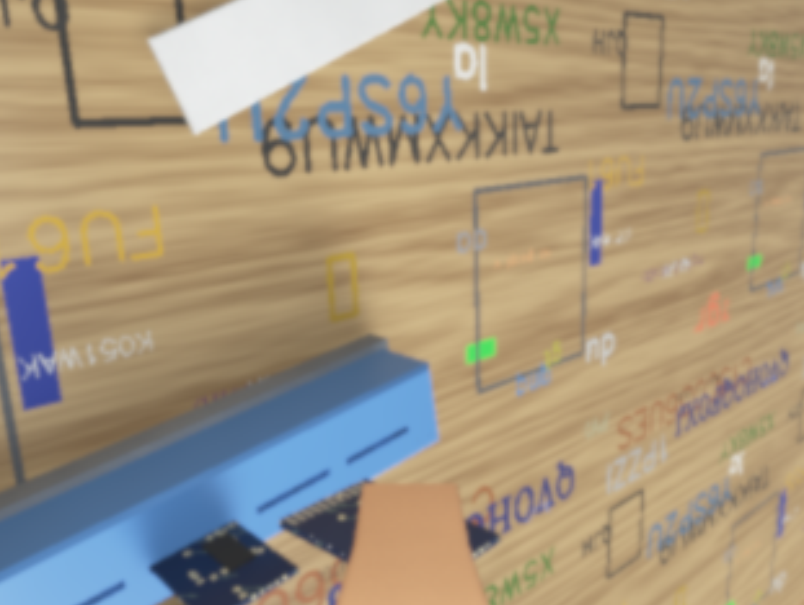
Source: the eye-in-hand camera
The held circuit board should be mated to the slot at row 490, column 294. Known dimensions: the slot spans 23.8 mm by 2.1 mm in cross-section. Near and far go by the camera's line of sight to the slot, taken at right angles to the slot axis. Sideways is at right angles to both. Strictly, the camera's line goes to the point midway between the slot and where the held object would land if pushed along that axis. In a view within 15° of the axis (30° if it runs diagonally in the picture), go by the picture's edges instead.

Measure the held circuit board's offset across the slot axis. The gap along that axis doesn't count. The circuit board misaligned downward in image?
No
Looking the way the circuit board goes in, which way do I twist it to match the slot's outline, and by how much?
Counterclockwise, 9°
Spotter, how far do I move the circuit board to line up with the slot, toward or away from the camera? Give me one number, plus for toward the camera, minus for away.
-29.8 mm
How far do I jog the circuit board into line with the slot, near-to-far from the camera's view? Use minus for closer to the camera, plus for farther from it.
+29.8 mm
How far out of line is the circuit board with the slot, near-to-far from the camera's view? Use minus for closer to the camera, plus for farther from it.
-29.8 mm
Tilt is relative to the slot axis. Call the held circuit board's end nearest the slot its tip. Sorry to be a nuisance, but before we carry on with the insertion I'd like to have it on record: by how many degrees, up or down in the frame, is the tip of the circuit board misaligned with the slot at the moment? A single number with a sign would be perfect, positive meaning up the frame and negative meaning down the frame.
-4°
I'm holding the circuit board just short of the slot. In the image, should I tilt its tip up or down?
Up
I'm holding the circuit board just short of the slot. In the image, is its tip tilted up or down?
Down
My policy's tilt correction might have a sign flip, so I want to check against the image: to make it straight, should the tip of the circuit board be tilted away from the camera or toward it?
The tip should be tilted away from the camera.
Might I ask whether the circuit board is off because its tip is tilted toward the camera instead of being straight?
Yes
